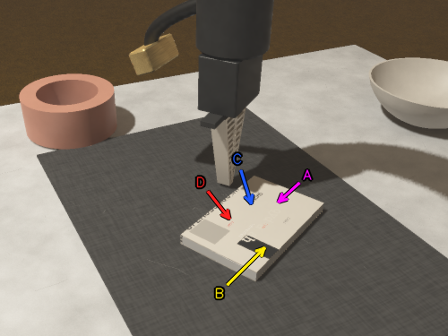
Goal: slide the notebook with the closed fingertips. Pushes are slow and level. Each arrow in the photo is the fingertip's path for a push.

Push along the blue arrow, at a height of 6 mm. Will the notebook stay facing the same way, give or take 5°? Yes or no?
No
